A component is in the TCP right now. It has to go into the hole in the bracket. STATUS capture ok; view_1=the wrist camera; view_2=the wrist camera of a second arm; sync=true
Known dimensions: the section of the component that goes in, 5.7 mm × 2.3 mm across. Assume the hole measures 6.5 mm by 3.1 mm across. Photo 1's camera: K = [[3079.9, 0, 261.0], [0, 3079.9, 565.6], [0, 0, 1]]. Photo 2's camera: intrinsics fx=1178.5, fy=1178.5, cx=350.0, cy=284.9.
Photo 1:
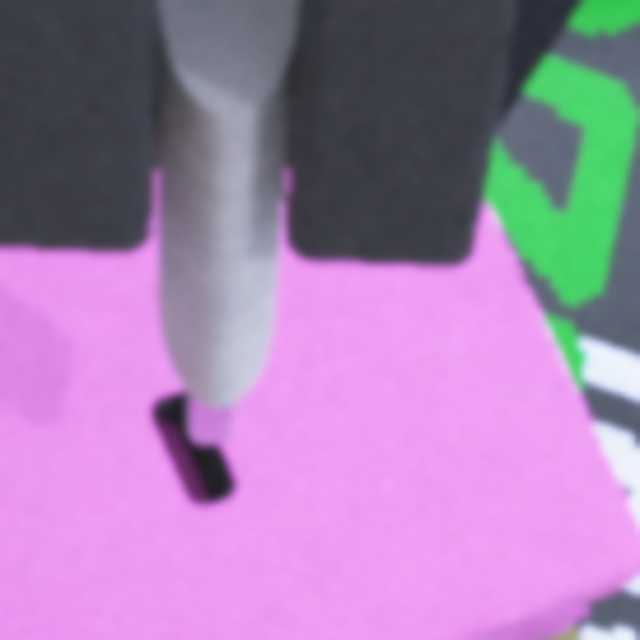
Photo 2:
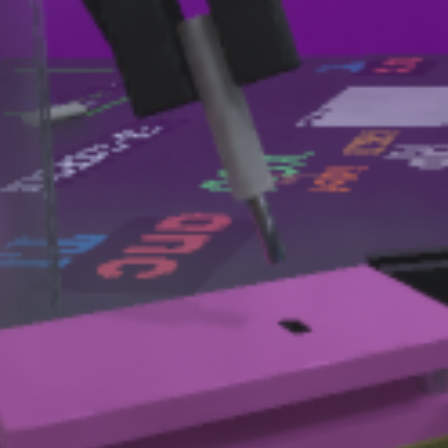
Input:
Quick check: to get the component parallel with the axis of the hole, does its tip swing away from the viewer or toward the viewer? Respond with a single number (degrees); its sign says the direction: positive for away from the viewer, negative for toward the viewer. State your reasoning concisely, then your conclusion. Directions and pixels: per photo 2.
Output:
If it were straight, the component would be seen about 74° from end-on
It's seen about 82° from end-on
Its top leans 82 - 74 = 8° away from the viewer, so its tip points toward the viewer
Answer: 8
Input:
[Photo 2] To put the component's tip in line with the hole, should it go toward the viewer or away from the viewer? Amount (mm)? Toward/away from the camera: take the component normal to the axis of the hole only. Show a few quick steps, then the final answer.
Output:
Photo 2: tip at (277, 261), hole at (294, 326)
Photo 1: tip at (211, 394), hole at (193, 448)
Let g be the gap along the axis, d the offset away from photo 2's camera, and s the offset to the right in photo 2
s ≈ -1.9 mm
In photo 2 it looks 8.9 mm out along the axis: 0.94 g + 0.33 d = 8.9
In photo 1 it looks -1.0 mm across the axis (right is positive): -0.62 d + 0.78 s = -1.0
Solving: g = 9.7 mm, d = -0.8 mm
Answer: away, 0.8 mm
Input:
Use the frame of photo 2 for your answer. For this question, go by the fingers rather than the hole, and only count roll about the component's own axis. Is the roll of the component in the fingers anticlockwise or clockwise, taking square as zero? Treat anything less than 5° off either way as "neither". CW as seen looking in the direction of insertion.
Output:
neither
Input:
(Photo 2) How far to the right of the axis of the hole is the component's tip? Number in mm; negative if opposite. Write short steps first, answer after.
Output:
Tip at (277, 261), hole at (294, 326)
Gap along the axis ≈ 9.7 mm
Pushed straight in, it lands at (280, 328)
Its miss has a component of 14.1 px to the left
Scale that way ≈ 7.26 px/mm
Offset = 14.1 / 7.26 = 1.9 mm
Answer: -1.9
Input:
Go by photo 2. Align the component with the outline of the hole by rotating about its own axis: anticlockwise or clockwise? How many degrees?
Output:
anticlockwise, 25°
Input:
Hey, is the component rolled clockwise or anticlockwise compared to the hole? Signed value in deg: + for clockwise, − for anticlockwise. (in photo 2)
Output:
25
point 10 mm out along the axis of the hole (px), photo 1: (251, 380)
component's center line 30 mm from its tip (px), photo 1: (226, 38)
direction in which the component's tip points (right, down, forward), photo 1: [-0.03, 0.43, 0.90]
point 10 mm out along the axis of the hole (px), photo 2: (291, 256)
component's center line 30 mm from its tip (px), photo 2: (205, 45)
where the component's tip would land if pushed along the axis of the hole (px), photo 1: (158, 460)
